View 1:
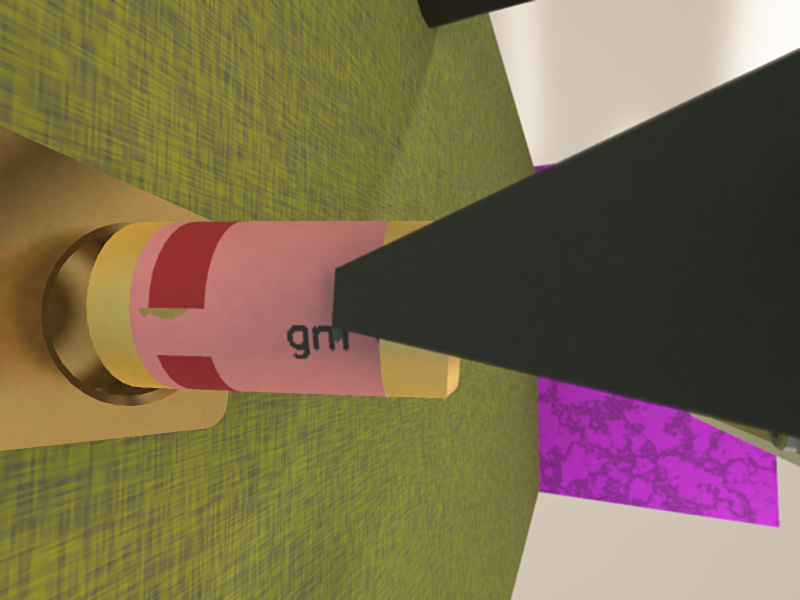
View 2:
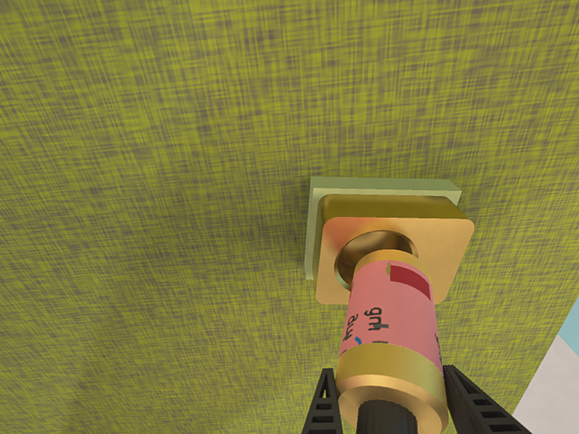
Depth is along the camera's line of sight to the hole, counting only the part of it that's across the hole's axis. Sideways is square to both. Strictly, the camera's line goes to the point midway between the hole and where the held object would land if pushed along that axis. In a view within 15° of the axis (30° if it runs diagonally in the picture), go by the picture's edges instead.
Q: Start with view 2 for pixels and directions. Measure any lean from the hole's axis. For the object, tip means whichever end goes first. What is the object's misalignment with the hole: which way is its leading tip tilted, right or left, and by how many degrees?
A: Right, 16 degrees
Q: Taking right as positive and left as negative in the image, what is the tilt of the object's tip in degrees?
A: 16°
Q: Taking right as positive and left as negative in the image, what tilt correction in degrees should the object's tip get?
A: -16°
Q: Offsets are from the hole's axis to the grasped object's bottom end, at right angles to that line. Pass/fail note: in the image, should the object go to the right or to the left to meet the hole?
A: To the left
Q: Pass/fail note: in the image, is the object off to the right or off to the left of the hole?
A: Off to the right
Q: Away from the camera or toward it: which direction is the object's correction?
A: Toward the camera.
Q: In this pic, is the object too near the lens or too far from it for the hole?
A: Too far
